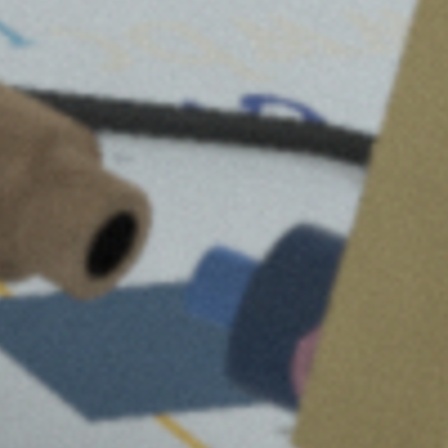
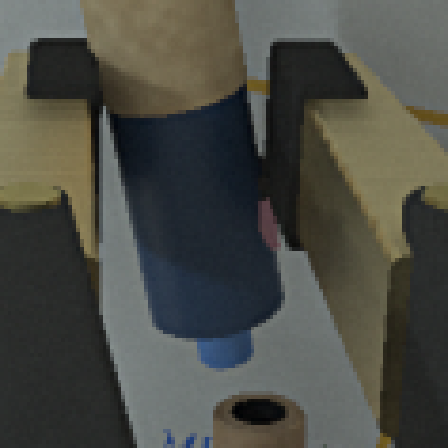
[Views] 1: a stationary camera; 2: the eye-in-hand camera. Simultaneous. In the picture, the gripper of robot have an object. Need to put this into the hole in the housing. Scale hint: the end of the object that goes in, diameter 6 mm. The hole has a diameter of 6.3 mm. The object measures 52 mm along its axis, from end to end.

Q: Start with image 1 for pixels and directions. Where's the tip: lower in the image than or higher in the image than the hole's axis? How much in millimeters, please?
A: 1.4 mm higher

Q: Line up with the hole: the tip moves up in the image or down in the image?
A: down

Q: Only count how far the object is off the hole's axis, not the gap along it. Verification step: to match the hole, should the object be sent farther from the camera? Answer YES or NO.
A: NO

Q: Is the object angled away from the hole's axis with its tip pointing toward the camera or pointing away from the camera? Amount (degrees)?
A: 8° toward

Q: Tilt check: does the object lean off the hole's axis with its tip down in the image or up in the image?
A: down

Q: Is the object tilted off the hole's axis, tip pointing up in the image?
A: no

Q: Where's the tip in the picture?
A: [204, 278]

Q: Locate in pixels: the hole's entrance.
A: [111, 245]

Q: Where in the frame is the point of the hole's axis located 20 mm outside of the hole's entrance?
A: [310, 358]

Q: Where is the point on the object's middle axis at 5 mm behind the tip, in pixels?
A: [261, 301]

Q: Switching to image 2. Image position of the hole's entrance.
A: [258, 411]

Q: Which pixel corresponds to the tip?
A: [227, 355]

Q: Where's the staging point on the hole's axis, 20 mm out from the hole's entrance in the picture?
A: [259, 243]

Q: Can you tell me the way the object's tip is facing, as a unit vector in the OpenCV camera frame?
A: [0.20, 0.91, 0.37]

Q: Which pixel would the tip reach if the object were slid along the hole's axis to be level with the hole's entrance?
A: [227, 411]

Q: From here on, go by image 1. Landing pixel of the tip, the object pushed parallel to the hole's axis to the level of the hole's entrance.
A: [138, 240]
